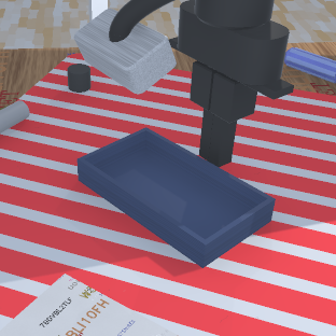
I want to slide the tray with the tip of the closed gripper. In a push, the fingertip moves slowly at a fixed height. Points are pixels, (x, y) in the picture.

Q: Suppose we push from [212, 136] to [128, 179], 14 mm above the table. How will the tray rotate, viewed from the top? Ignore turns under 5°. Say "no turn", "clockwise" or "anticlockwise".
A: anticlockwise
